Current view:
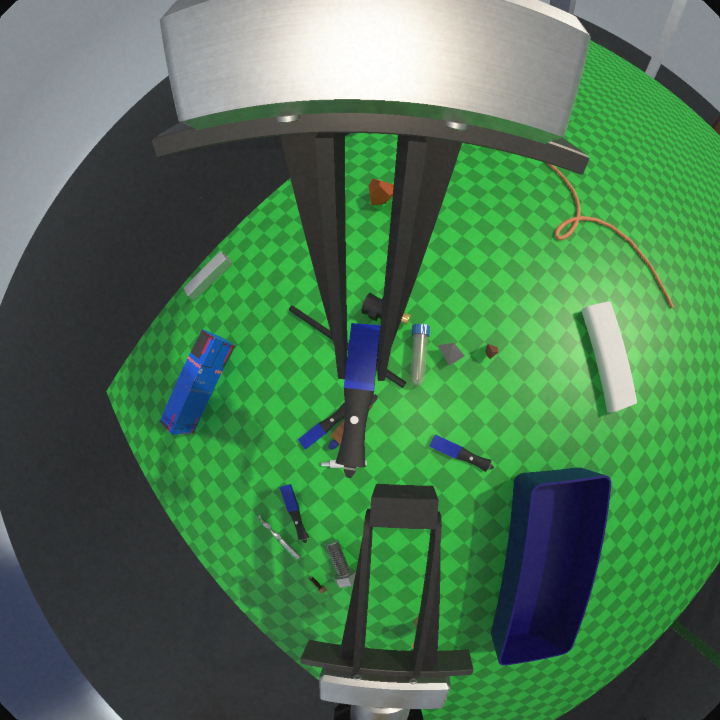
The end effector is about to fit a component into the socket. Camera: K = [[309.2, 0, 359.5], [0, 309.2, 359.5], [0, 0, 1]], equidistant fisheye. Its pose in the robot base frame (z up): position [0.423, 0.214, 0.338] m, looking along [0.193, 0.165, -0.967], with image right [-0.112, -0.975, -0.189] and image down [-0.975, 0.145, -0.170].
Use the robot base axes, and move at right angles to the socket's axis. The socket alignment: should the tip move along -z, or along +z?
-z
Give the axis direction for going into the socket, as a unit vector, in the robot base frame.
[-0.99, 0.16, -0.03]
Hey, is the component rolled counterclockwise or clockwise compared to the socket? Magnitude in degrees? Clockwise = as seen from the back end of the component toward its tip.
Unclear from this view: probably between 27° clockwise and 14° counterclockwise. A closer look or another angle would help.
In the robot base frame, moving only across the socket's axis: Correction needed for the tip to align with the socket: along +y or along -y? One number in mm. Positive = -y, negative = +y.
28.5
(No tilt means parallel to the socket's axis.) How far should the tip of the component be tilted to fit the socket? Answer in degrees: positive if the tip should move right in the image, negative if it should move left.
+4°
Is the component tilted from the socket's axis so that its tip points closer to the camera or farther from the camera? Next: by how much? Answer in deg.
1° closer
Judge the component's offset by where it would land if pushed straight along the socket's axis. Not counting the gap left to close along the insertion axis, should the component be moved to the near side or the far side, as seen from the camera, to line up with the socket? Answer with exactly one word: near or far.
far
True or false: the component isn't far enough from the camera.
True
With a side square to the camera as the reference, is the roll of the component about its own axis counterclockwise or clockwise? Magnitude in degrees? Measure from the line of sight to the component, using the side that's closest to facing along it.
Hard to tell from this view: somewhere between 31° clockwise and 9° counterclockwise. I'd look again from closer, or from another side.
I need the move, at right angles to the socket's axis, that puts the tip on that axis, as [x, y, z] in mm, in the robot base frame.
[-4.5, -28.5, -6.3]
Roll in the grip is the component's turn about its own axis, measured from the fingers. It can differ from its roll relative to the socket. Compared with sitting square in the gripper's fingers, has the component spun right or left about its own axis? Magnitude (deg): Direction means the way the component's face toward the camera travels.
Unclear from this view: probably between 23° left and 18° right. I'd look again from closer, or from another side.
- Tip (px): [348, 477]
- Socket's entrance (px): [408, 495]
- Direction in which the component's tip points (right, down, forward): [-0.11, 0.98, -0.15]
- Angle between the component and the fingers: 65°
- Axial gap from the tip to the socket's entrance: 8.7 mm
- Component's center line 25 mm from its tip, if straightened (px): [351, 427]
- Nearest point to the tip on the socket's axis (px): [409, 478]
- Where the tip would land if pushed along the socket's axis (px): [348, 494]
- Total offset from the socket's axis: 29.5 mm
